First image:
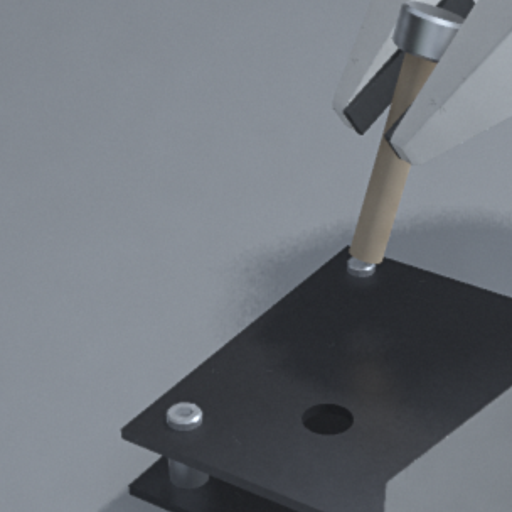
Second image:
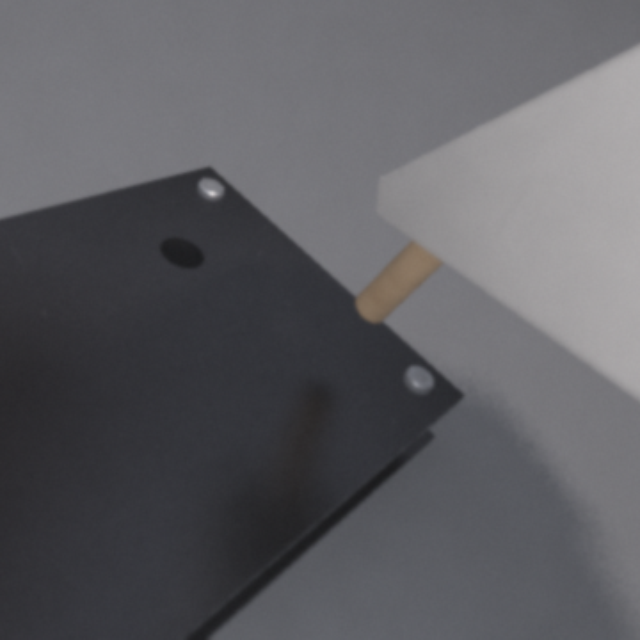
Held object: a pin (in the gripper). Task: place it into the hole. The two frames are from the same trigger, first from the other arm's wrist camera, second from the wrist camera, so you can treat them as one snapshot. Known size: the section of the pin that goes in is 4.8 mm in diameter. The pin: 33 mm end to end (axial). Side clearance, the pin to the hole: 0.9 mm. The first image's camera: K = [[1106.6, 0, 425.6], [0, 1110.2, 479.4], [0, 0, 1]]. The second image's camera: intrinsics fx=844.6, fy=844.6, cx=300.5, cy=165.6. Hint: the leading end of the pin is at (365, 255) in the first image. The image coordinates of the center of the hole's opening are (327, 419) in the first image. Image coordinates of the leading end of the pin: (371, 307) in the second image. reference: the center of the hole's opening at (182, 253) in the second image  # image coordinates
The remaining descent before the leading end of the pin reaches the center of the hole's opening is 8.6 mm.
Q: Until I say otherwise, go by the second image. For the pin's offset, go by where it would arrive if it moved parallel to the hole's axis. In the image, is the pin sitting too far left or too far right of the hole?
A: Right
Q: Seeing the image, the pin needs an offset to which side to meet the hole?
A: The left
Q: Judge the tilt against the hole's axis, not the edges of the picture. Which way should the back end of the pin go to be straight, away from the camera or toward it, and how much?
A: Away from the camera, 13 degrees.
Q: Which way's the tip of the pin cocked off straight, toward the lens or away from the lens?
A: Away
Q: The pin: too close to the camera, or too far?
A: Too close
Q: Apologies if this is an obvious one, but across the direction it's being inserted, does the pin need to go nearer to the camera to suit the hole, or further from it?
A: further
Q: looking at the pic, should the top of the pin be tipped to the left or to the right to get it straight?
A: left
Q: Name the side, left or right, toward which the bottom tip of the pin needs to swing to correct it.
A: right
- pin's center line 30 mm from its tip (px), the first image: (429, 38)
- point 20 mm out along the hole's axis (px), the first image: (329, 279)
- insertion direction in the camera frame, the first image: [-0.07, 0.76, 0.65]
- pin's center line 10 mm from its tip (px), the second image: (411, 267)
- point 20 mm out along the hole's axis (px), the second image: (231, 140)
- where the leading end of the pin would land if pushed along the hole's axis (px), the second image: (344, 351)
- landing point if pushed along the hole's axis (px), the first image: (363, 308)
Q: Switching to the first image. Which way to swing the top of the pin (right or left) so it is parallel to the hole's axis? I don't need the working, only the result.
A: left
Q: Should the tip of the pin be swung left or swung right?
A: It should be swung right.
